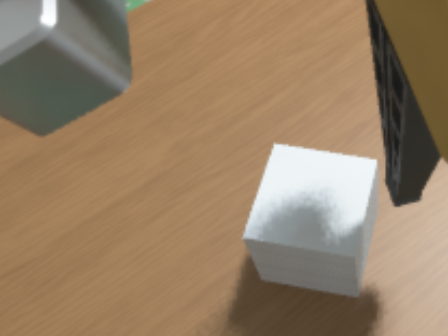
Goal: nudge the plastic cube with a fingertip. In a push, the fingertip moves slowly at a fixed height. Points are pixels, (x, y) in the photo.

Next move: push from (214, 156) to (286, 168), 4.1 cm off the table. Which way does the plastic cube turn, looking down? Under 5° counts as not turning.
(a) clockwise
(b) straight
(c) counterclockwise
a
